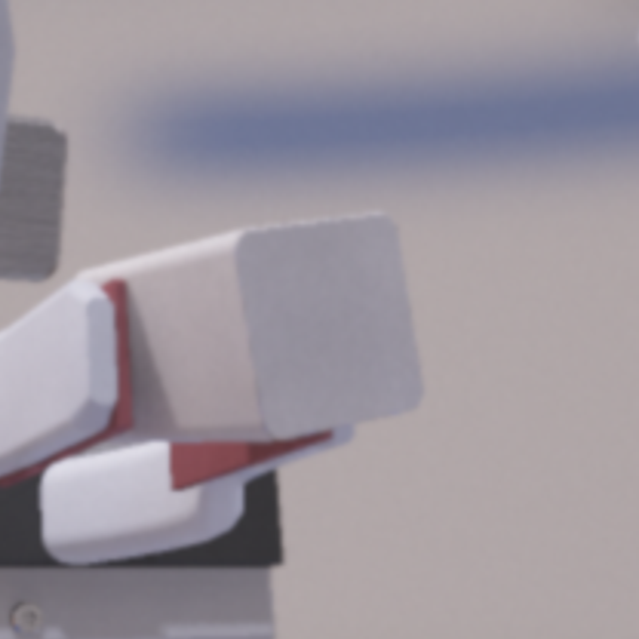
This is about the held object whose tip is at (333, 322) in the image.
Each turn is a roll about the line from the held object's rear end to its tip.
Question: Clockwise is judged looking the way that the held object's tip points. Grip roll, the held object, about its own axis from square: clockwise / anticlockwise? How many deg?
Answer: Clockwise, 12.8°
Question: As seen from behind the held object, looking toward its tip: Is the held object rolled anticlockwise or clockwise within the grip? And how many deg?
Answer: Clockwise, 12.8°
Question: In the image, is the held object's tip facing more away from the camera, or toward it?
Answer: Toward
